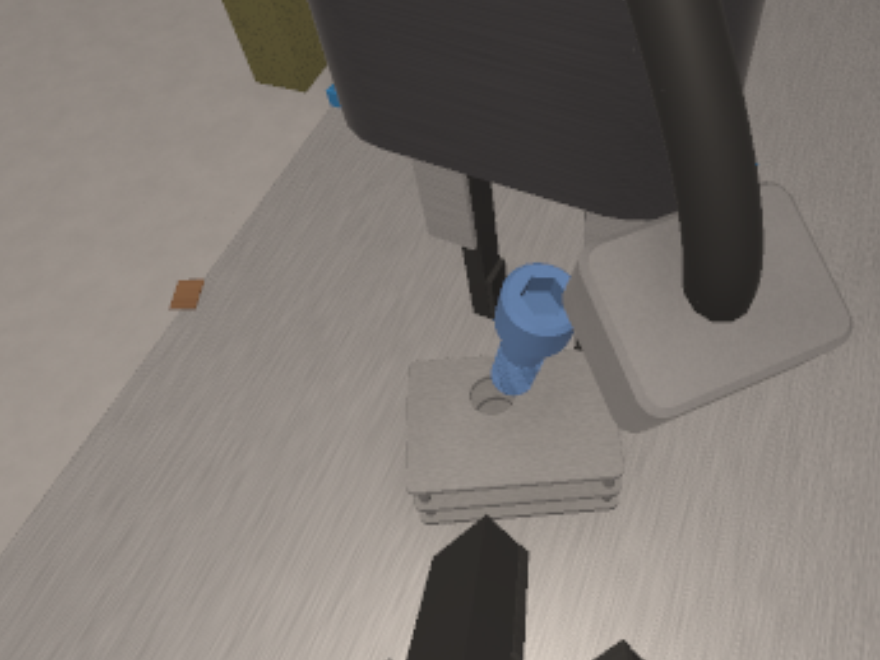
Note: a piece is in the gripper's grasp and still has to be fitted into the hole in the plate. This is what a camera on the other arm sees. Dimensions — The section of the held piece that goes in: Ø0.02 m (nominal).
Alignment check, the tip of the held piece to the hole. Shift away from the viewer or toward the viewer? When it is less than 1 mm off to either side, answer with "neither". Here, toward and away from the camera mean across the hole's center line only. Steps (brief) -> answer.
Tip at [512, 376], hole at [492, 394]
Gap along the axis ≈ 8.9 mm
Pushed straight in, it lands at [513, 386]
Its miss has a component of 5.0 px away from the viewer
Scale that way ≈ 1.87 px/mm
Offset = 5.0 / 1.87 = 2.7 mm
Answer: Toward
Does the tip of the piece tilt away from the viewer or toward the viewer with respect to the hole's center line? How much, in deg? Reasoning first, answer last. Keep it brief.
Tip at [512, 376]
50 mm back along its center line: [533, 322]
If it were straight, that would be at [503, 308]
The difference has a component of 15.5 px toward the viewer
At about 2.07 px/mm, that's 15.5 / 2.07 = 7.5 mm
Its top leans asin(7.5 / 50) = 9° that way, so its tip points away from the viewer
Answer: Away, 9°
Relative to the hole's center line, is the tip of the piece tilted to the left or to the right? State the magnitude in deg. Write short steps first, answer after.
Tip at [512, 376]
50 mm back along its center line: [533, 322]
If it were straight, that would be at [503, 308]
The difference has a component of 27.1 px to the right
At about 2.58 px/mm, that's 27.1 / 2.58 = 10.5 mm
Its top leans asin(10.5 / 50) = 12° that way, so its tip points to the left
Answer: Left, 12°
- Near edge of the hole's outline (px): [495, 414]
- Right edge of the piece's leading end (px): [531, 375]
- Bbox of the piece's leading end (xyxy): [492, 358, 531, 395]
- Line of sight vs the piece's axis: 27°
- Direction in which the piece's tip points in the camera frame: [-0.21, 0.41, 0.89]
